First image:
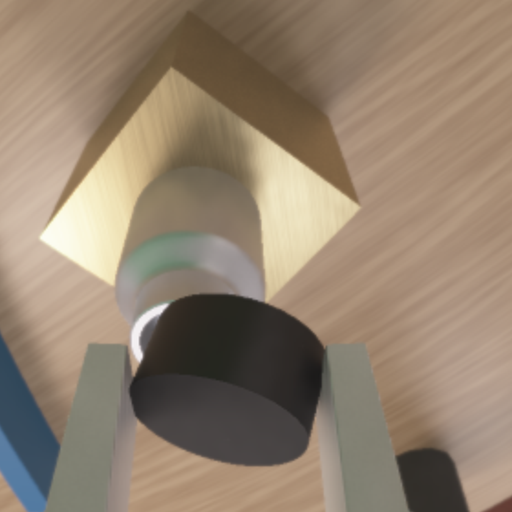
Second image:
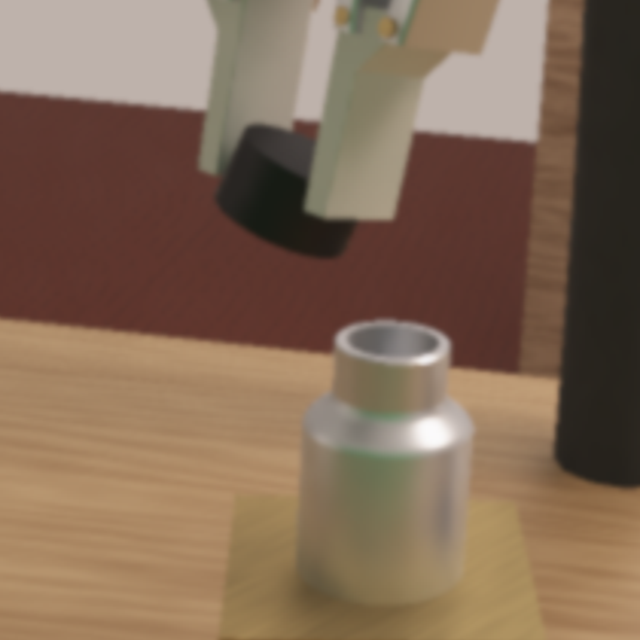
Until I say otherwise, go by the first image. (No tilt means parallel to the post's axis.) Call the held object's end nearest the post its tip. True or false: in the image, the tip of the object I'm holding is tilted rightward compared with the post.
True
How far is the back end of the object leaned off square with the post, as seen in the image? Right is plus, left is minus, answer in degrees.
-13.9°
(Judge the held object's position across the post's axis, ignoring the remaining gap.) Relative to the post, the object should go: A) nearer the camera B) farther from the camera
B
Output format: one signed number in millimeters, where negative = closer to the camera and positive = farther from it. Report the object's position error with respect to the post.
-26
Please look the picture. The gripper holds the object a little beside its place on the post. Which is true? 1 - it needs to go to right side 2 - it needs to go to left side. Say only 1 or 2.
2
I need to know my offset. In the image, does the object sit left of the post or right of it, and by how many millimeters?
Right of it, 12 mm
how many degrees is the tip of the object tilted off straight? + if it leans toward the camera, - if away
+17.0°
